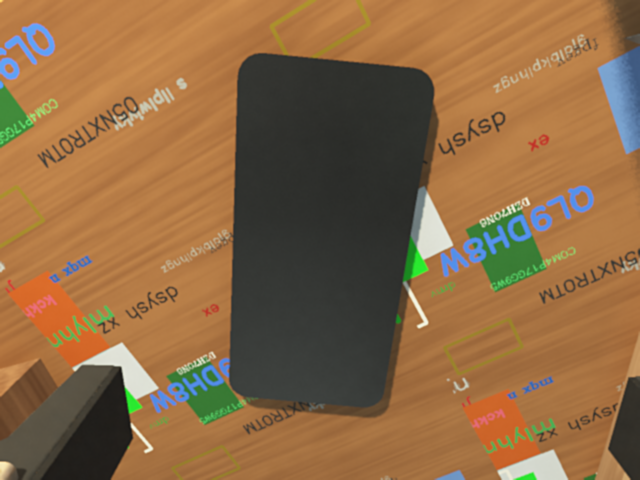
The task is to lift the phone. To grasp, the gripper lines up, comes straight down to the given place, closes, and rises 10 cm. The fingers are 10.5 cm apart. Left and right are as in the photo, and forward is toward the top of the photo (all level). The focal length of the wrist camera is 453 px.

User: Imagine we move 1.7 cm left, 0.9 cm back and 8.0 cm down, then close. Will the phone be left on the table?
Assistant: Yes

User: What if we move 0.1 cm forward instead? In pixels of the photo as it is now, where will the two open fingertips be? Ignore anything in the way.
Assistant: (127, 397) and (618, 408)

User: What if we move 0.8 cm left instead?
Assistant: (93, 402) and (580, 412)

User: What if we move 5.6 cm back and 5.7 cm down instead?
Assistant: (212, 422) and (492, 429)

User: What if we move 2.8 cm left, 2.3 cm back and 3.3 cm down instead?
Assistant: (93, 390) and (440, 397)

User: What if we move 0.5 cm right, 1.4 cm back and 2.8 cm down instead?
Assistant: (192, 377) and (562, 385)

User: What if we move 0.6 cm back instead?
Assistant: (132, 424) and (610, 435)
